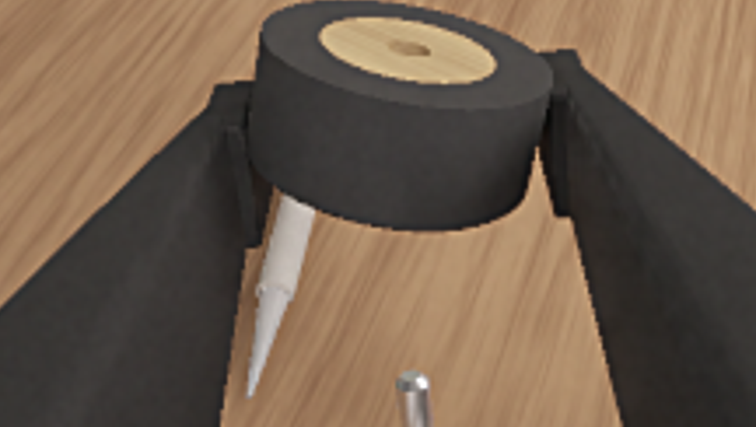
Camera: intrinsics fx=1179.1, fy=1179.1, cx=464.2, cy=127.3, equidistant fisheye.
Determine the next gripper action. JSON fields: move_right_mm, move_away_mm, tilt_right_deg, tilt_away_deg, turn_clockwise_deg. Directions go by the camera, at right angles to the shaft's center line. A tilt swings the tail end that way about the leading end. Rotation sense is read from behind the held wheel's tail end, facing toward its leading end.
{"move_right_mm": -0.3, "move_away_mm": -4.9, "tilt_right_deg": -15, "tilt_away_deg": 1, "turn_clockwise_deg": 0}
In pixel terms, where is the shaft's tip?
[410, 375]
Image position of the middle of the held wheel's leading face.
[387, 164]
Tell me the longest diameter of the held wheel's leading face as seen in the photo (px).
285
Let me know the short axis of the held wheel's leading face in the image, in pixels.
120
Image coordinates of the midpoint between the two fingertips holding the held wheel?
[400, 122]
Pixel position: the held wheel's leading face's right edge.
[524, 181]
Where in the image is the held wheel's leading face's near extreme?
[394, 233]
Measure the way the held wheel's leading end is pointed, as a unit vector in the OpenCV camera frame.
[-0.19, 0.91, 0.38]
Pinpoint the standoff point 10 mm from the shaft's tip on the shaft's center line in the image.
[403, 320]
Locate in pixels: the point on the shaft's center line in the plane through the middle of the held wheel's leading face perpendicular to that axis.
[386, 179]
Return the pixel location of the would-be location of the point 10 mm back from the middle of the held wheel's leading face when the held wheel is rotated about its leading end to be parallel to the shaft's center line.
[379, 98]
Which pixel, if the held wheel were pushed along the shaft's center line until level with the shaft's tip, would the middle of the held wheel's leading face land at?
[410, 357]
